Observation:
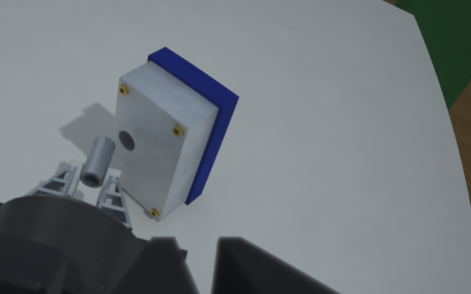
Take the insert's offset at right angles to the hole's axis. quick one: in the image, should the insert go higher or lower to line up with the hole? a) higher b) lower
b
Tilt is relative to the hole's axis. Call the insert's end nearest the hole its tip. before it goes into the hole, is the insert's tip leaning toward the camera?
no
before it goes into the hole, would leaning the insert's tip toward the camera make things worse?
no
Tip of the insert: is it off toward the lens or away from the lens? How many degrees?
Away from the lens, 18°
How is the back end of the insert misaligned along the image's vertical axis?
Tilted down
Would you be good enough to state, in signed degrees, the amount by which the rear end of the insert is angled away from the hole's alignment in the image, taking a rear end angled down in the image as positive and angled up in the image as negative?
+28°
